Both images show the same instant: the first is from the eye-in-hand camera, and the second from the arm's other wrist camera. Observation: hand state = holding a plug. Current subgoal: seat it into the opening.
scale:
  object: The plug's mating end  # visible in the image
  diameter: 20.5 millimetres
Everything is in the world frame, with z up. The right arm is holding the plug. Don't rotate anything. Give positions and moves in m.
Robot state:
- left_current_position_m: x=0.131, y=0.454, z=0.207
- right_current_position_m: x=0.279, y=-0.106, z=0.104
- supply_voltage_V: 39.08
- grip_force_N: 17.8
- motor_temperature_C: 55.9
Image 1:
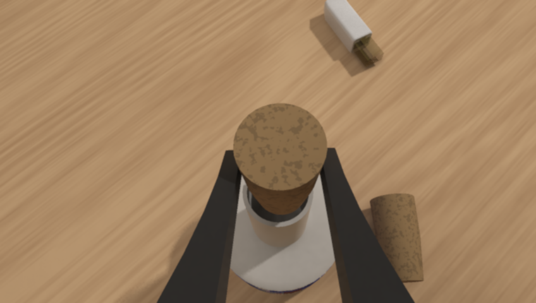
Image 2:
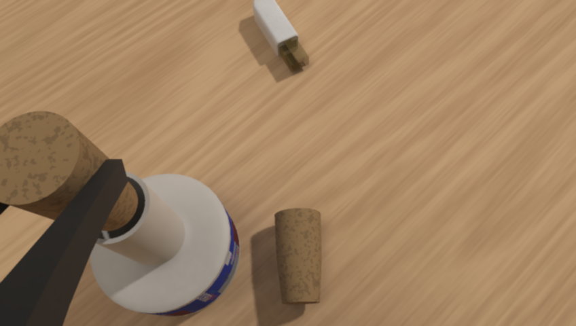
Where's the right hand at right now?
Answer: x=0.279, y=-0.106, z=0.104
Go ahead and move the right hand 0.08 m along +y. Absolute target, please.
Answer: x=0.279, y=-0.026, z=0.104
